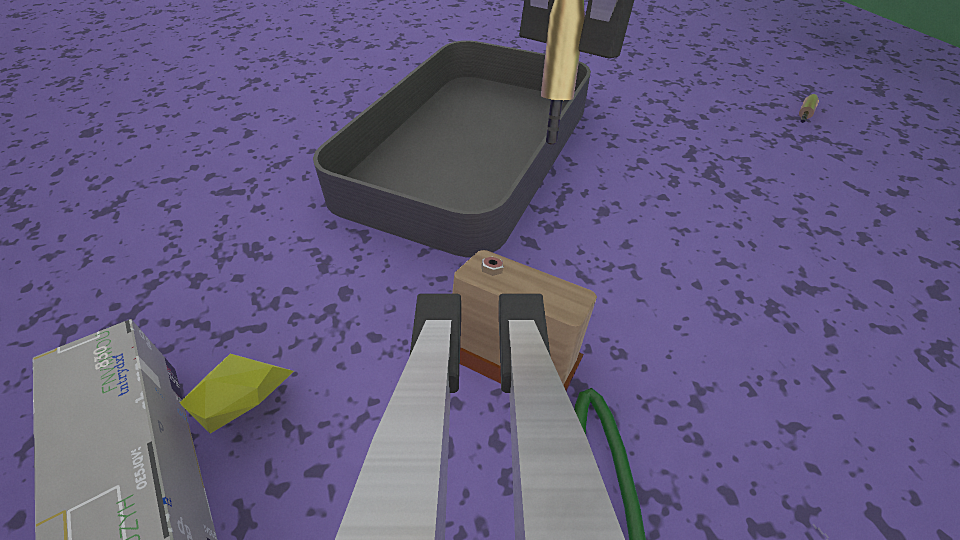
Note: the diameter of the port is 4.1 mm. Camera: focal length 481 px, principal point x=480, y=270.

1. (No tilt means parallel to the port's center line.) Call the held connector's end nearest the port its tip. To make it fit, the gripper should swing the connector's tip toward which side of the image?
Left

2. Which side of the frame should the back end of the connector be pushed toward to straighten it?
Right

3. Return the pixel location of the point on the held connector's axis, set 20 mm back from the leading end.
x=559, y=75

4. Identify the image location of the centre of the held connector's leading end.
x=551, y=143

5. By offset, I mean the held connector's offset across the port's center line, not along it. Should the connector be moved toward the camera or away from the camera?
away from the camera

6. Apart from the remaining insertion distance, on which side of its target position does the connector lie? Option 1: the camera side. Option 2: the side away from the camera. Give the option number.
1

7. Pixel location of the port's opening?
x=492, y=262

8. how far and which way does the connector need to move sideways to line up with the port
12.8 mm left

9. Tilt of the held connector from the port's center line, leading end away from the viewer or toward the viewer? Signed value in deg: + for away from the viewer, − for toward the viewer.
-3

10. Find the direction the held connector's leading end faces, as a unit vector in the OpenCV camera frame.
[-0.05, 0.86, 0.51]

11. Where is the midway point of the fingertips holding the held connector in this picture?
x=567, y=46

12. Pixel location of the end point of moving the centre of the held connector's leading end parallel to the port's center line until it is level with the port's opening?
x=518, y=301
